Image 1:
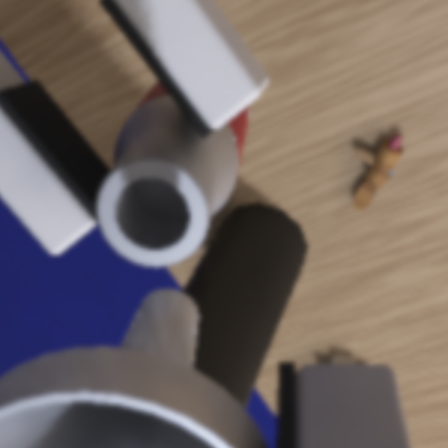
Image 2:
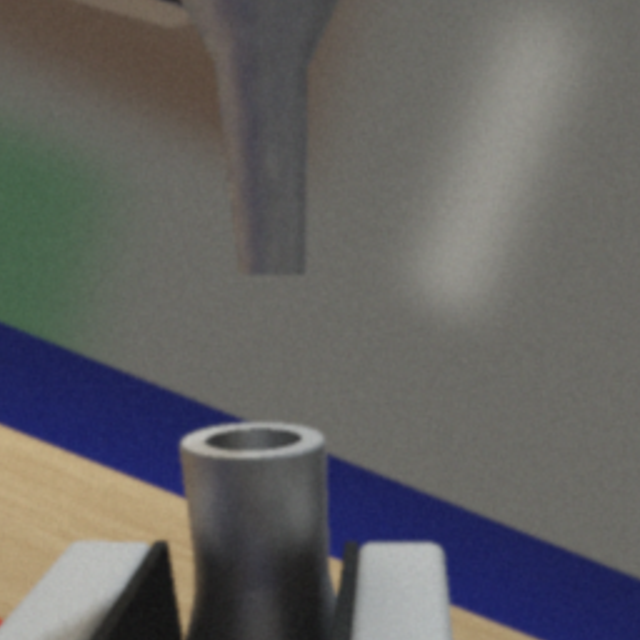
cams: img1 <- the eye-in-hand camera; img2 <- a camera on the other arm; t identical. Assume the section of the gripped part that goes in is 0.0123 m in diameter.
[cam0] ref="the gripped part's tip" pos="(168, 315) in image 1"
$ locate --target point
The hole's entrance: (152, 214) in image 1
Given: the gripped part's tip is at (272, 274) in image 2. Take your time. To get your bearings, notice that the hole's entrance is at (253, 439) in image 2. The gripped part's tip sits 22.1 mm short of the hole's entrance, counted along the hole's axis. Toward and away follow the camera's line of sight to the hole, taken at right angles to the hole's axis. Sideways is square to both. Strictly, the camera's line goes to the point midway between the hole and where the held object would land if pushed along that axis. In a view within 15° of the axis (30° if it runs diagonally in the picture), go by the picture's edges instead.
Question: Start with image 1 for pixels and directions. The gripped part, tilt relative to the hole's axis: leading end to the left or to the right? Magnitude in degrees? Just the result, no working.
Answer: 0°
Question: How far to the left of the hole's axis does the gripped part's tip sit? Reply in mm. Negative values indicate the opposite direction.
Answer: -8.7
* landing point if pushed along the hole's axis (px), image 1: (183, 267)
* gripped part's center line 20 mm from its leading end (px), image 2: (264, 118)
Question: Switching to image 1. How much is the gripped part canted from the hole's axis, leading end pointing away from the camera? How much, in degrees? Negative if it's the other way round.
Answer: 0
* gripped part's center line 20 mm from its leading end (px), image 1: (152, 372)
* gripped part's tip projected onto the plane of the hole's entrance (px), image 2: (281, 421)
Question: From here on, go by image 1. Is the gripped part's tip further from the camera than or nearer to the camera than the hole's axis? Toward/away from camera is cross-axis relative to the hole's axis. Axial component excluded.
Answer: further
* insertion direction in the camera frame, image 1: [-0.01, -0.49, 0.87]
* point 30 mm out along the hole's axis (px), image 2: (237, 211)
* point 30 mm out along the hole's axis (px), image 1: (125, 275)
